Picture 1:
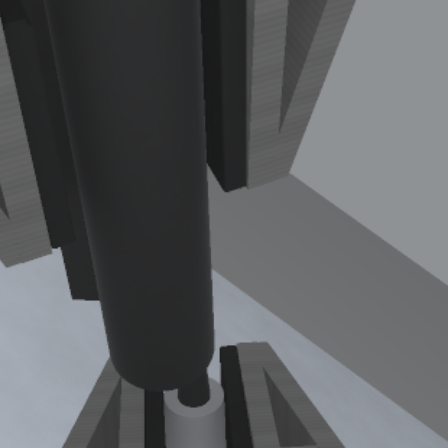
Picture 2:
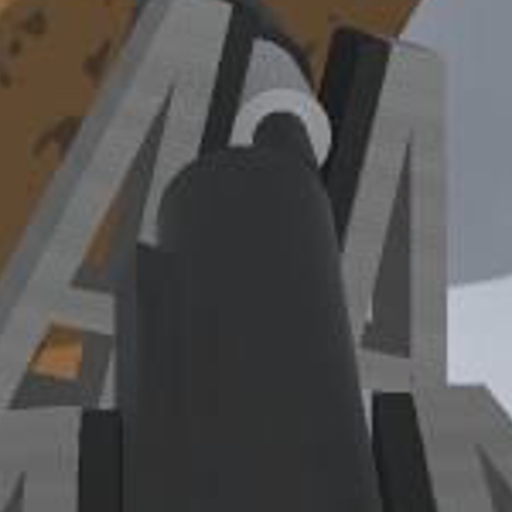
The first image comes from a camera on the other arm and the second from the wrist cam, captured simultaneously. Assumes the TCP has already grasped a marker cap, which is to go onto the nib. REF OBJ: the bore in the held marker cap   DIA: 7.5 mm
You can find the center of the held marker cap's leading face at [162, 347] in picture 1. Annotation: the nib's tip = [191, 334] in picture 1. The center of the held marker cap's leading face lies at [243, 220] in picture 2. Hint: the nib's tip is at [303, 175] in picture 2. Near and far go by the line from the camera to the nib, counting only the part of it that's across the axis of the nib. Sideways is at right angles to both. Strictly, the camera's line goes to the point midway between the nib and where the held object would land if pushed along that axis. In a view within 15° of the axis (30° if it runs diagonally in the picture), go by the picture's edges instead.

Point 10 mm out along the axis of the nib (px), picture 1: [189, 254]
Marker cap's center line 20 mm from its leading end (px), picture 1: [146, 208]
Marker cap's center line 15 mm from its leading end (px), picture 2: [257, 364]
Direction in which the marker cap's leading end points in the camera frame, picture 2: [-0.05, -0.44, 0.90]
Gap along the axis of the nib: 1.3 mm
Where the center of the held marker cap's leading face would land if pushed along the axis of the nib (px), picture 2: [240, 213]
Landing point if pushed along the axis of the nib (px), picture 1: [162, 357]
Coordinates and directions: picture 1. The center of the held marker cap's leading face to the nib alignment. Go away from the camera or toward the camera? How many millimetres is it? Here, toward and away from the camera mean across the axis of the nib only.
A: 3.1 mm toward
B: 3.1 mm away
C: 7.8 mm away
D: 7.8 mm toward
B
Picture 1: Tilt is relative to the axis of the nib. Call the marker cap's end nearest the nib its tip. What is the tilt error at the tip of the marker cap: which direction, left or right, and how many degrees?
Right, 1.6°
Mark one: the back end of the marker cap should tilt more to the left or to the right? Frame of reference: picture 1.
right
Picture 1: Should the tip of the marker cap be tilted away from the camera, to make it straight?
No
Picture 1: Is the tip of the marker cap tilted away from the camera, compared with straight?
Yes
